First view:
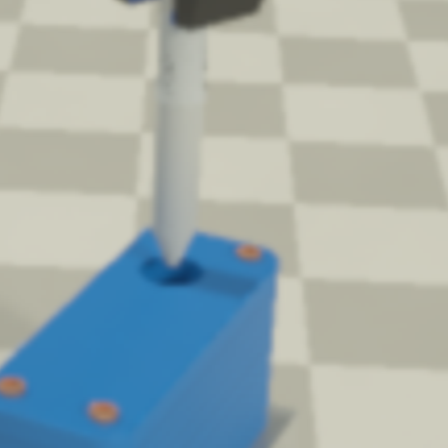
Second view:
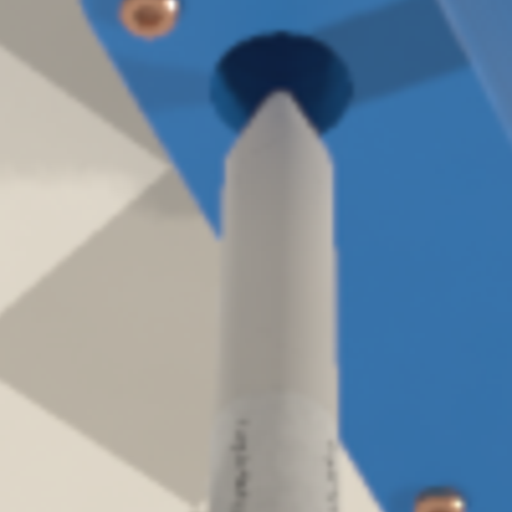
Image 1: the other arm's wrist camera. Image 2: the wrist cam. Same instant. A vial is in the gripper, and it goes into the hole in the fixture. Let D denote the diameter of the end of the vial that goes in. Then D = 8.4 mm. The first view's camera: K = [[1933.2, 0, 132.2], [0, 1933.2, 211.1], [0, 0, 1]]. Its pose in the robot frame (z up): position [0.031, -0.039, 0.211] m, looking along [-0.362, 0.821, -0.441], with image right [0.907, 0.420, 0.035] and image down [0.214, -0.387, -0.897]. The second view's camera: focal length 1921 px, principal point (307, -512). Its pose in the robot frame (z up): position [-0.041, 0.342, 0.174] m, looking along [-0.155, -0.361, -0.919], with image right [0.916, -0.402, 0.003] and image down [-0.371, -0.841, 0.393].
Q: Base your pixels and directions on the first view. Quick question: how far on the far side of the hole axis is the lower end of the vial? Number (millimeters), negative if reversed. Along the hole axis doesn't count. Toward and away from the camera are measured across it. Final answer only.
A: 0.1
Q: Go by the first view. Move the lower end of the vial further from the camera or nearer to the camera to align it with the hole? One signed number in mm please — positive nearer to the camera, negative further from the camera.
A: 0.1
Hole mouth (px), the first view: (171, 271)
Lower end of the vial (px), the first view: (172, 262)
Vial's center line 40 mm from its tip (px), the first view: (182, 53)
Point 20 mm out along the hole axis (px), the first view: (176, 169)
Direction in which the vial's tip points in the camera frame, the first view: [-0.03, 0.90, 0.44]
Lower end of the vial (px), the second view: (279, 103)
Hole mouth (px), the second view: (280, 89)
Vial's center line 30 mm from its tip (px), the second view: (275, 411)
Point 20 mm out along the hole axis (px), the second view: (278, 277)
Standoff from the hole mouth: 1.7 mm
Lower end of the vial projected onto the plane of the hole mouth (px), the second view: (279, 88)
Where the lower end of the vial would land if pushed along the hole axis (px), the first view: (171, 270)
